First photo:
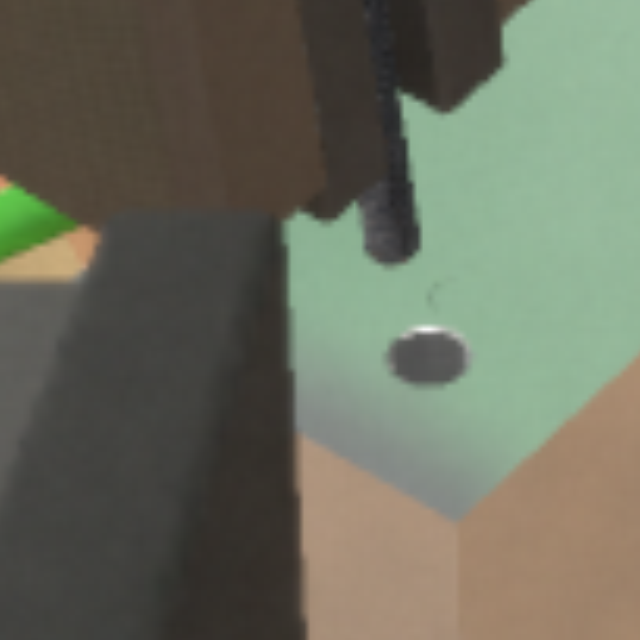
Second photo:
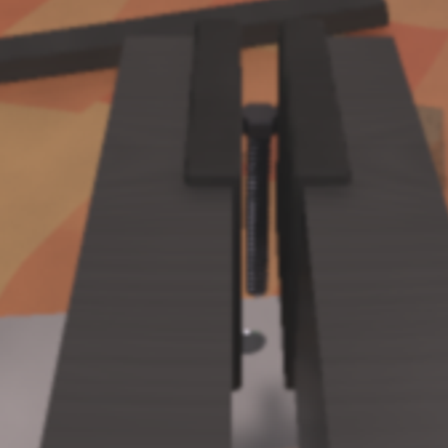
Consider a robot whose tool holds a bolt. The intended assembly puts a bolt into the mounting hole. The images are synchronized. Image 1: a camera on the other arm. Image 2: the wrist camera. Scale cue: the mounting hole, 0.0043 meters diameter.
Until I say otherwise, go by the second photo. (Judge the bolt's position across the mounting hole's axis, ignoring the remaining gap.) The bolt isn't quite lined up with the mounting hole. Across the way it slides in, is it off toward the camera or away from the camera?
toward
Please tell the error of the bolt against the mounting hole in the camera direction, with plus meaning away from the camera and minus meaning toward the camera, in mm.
-0.6 mm
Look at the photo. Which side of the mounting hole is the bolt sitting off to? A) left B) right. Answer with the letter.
B
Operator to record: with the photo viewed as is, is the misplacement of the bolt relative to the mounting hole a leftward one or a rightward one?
Rightward
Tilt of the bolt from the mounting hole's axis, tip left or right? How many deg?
left, 6°
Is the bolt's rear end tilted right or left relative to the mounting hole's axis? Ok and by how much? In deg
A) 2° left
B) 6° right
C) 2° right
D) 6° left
B
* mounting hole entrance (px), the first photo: (429, 356)
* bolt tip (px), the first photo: (393, 246)
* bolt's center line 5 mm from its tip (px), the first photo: (383, 181)
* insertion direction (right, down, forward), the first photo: [-0.03, 0.78, 0.63]
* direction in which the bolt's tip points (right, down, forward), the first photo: [0.04, 0.72, 0.69]
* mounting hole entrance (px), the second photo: (248, 342)
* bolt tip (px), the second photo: (256, 290)
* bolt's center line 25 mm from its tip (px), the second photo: (259, 116)
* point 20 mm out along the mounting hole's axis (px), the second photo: (231, 219)
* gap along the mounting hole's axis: 9.1 mm
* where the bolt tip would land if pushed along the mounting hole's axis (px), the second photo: (263, 343)
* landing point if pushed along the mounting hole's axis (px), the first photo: (398, 371)
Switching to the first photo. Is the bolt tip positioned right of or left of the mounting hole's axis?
left
